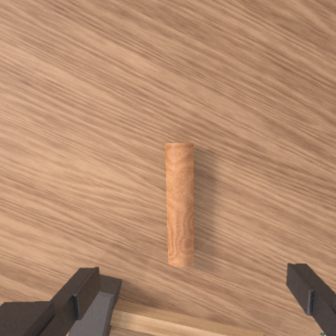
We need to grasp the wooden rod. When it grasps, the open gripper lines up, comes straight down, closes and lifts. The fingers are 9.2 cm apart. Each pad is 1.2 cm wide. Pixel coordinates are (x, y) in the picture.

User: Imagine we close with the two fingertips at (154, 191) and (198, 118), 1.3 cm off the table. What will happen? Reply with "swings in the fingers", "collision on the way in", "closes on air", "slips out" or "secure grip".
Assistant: slips out
